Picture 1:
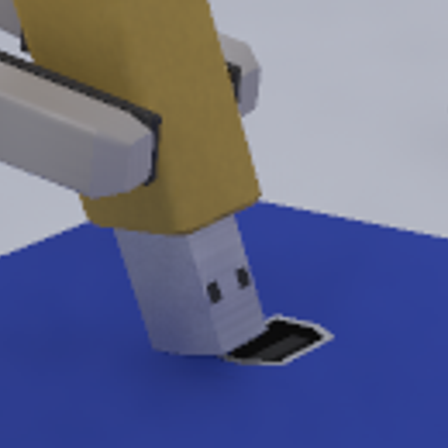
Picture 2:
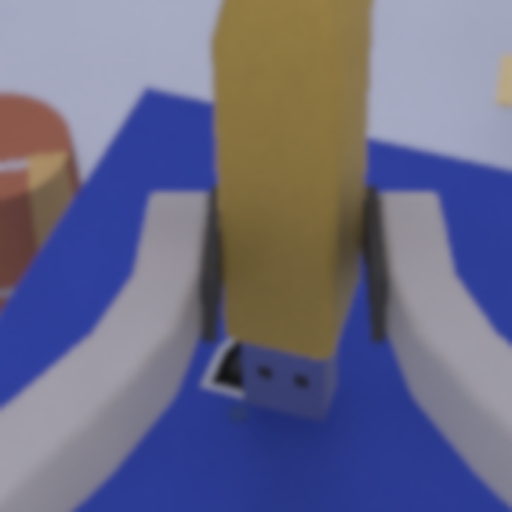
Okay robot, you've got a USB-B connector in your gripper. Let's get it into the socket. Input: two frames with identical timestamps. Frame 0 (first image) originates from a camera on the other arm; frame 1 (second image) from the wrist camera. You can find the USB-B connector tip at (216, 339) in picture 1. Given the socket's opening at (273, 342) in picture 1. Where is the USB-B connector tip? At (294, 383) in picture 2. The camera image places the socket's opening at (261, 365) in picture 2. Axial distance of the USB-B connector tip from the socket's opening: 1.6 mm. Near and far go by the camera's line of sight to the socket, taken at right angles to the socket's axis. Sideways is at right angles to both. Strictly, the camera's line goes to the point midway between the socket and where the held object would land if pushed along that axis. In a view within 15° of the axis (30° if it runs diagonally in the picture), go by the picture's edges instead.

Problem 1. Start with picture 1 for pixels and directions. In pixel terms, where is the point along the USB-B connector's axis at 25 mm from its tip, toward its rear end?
(130, 60)
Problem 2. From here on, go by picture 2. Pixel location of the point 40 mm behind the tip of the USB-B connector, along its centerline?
(293, 78)
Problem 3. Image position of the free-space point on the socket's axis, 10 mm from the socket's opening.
(260, 297)
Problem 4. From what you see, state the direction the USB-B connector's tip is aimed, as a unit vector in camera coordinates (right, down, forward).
[0.00, 0.71, 0.70]
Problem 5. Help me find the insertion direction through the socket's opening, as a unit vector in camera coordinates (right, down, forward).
[0.00, 0.74, 0.67]
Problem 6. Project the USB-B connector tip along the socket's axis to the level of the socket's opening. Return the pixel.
(294, 394)
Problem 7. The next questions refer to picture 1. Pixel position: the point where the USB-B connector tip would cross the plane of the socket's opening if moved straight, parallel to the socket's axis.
(220, 355)
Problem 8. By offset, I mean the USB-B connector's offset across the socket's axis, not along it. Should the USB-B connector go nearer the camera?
No
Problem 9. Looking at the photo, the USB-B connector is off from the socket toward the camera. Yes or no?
Yes
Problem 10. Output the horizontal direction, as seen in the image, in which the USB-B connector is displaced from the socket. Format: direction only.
left
